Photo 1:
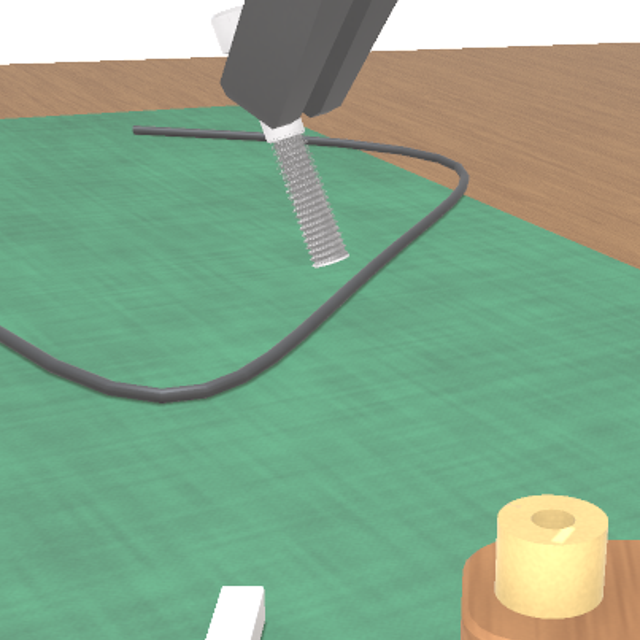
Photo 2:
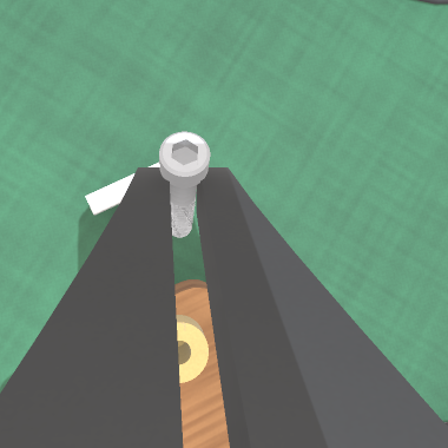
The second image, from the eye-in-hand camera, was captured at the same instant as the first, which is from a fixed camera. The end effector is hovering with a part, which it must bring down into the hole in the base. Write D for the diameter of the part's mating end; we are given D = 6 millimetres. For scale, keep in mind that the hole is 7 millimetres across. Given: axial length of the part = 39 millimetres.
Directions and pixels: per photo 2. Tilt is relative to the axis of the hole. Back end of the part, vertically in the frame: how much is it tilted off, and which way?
21.3°, up
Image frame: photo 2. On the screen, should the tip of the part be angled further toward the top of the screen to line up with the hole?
Yes
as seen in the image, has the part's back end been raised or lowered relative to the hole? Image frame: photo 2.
it's been raised.
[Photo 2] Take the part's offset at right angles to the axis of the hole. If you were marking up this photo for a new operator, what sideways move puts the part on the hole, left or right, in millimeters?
Right, 1.6 mm
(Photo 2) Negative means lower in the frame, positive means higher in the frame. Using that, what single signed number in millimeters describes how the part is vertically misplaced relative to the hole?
+38.1 mm
